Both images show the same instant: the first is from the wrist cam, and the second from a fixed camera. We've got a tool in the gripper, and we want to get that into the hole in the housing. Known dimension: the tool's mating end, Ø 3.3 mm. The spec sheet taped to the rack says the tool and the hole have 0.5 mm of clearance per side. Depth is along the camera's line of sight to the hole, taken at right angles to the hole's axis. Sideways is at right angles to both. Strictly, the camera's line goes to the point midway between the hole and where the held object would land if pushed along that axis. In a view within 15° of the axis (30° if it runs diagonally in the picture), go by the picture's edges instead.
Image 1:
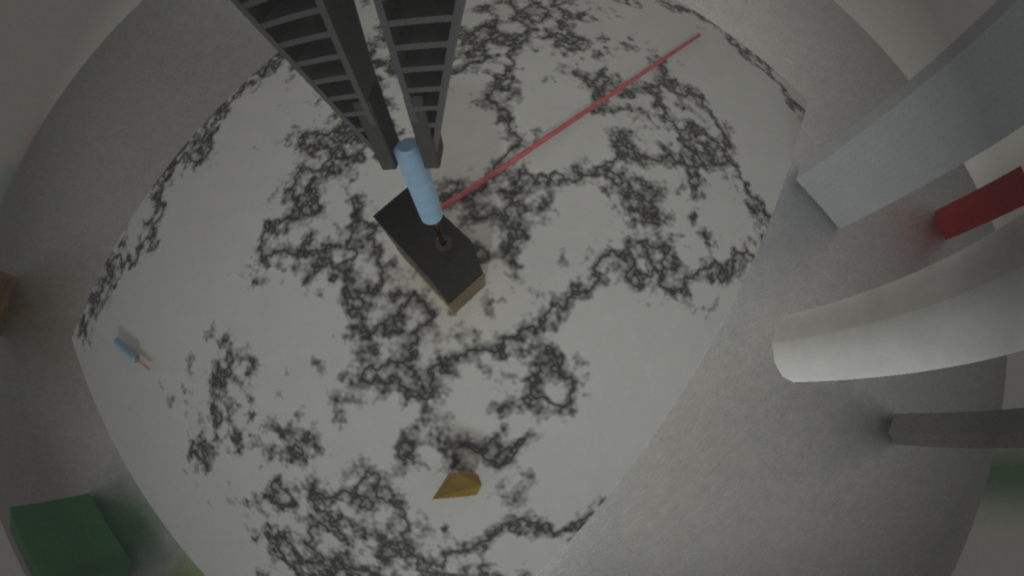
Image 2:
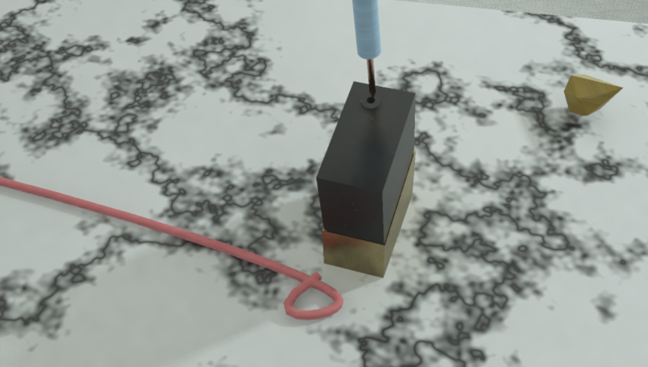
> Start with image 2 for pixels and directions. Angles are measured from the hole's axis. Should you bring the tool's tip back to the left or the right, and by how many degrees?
The left, 2°

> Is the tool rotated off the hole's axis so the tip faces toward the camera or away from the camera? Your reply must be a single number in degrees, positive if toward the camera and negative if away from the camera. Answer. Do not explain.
3
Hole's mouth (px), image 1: [443, 242]
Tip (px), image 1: [442, 243]
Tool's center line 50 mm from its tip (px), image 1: [425, 196]
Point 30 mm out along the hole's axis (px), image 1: [430, 217]
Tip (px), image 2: [373, 98]
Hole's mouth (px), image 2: [370, 100]
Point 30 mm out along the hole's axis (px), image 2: [368, 59]
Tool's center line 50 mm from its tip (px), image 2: [366, 23]
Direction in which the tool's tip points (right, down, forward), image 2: [0.10, 0.60, 0.79]
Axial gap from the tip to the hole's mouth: 1.1 mm
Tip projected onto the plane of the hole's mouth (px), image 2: [373, 99]
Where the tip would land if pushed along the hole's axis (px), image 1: [442, 244]
